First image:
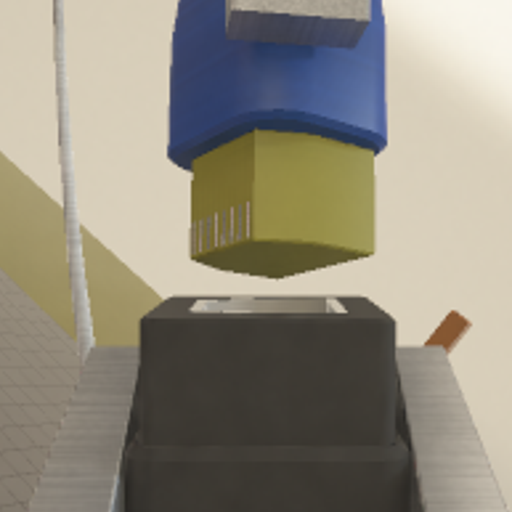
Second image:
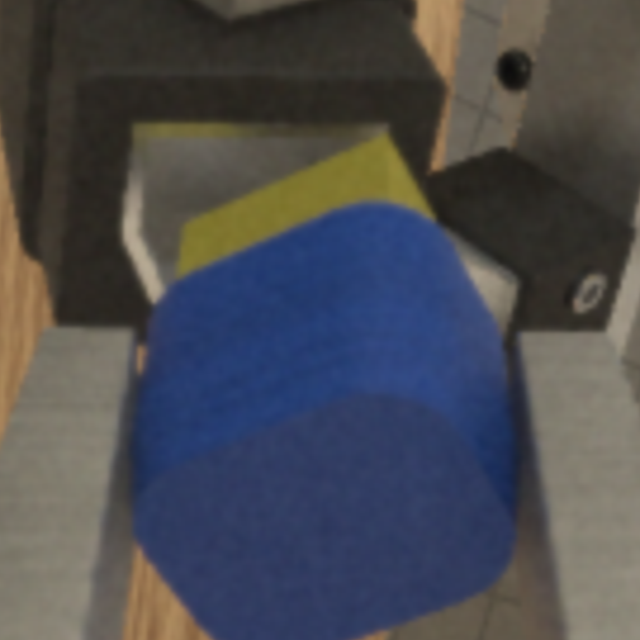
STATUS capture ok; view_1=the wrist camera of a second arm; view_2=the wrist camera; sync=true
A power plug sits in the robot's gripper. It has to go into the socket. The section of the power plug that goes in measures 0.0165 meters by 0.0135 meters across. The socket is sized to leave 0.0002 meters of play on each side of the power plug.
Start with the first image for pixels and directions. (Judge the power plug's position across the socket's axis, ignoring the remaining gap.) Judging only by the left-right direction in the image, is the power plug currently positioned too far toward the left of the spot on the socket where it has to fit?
No
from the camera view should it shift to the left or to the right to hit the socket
to the left
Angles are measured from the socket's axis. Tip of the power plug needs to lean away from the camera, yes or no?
Yes
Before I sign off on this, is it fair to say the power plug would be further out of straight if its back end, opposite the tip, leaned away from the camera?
Yes
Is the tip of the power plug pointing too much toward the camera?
Yes
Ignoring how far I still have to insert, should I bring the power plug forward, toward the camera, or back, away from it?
I should bring it back.
